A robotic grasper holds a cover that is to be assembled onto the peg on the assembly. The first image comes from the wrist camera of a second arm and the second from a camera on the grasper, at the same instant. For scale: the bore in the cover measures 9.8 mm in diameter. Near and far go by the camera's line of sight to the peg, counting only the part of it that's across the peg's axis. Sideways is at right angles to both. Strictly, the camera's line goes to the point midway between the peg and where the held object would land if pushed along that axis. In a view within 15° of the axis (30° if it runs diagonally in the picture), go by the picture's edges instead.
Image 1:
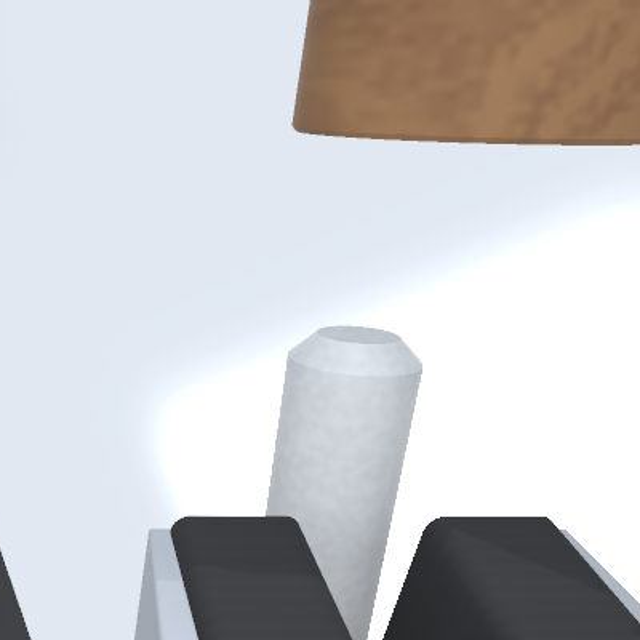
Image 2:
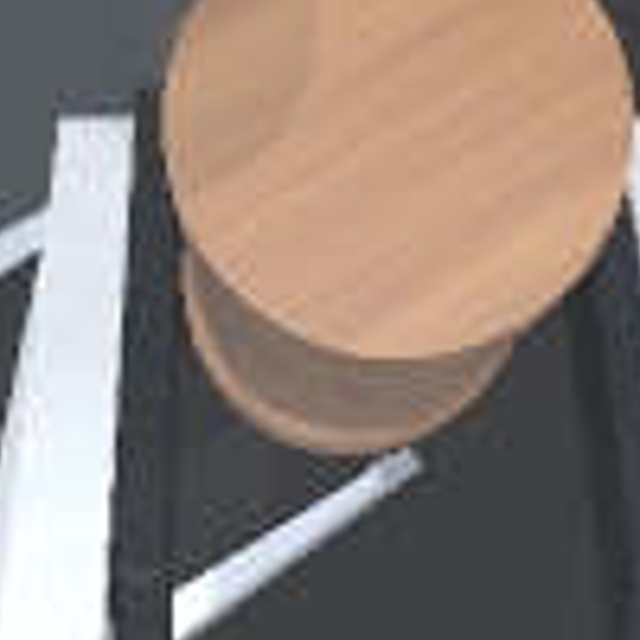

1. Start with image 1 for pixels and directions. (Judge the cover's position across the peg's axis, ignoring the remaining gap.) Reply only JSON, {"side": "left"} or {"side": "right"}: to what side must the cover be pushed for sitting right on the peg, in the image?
{"side": "left"}

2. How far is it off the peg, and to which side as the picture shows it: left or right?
4.3 mm to the right

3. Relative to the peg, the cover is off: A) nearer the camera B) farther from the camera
A

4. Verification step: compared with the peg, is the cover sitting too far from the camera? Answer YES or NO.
NO

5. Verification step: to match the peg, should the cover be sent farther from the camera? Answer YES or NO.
YES
